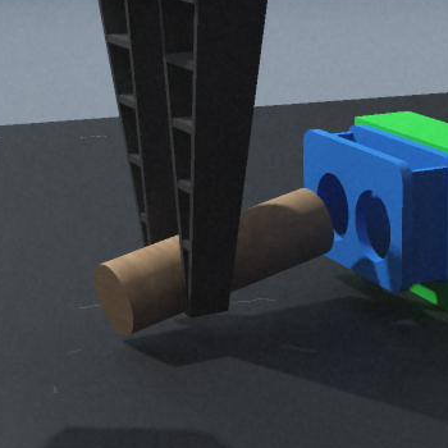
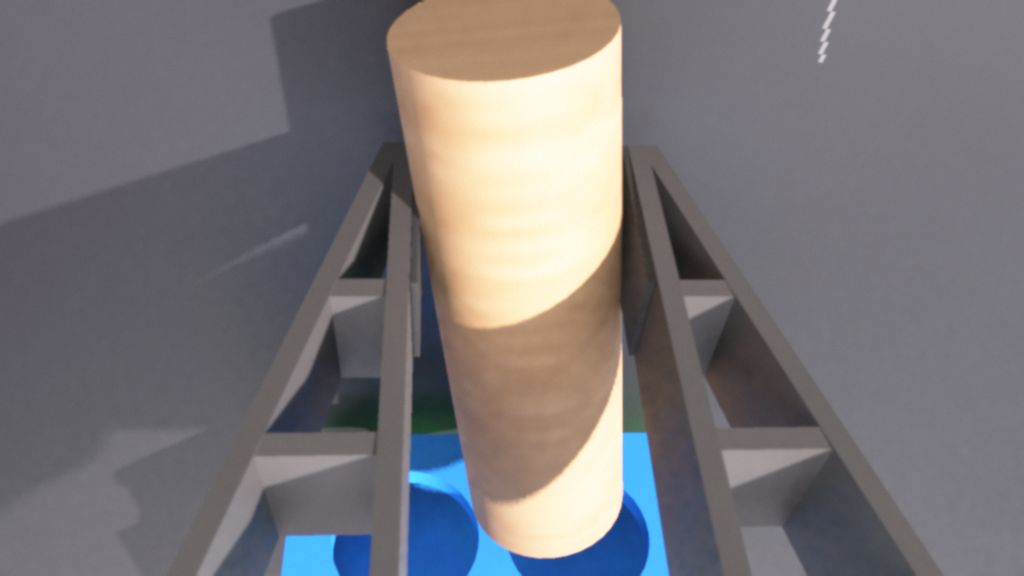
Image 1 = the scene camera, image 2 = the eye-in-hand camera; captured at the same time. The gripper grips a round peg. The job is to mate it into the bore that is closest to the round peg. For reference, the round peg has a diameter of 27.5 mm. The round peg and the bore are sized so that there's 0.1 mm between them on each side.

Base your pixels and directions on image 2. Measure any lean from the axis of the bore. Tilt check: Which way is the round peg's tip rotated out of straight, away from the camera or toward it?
The tip is rotated 6° toward the camera.
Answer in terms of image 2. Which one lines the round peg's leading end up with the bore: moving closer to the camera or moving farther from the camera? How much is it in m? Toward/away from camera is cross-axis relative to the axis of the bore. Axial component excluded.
0.0002 m closer
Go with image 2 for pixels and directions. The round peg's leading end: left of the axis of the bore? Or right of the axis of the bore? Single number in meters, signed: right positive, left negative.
-0.0076
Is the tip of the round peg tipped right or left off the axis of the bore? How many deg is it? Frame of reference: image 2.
11 degrees right
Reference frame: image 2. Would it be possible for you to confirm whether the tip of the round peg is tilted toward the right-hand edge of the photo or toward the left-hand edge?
It is tilted toward the right-hand edge.
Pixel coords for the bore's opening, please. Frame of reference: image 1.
x=332, y=207
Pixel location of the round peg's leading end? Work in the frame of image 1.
x=312, y=221
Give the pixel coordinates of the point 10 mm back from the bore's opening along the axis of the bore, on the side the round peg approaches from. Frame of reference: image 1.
x=310, y=210
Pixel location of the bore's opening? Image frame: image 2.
x=577, y=534
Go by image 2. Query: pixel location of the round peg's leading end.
x=546, y=491
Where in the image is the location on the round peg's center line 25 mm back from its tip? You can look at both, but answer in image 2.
x=537, y=398
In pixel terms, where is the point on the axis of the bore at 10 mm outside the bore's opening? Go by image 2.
x=584, y=510
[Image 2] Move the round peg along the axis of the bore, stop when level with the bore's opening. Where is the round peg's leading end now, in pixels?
x=539, y=522
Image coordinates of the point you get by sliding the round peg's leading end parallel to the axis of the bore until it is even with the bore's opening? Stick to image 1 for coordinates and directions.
x=340, y=217
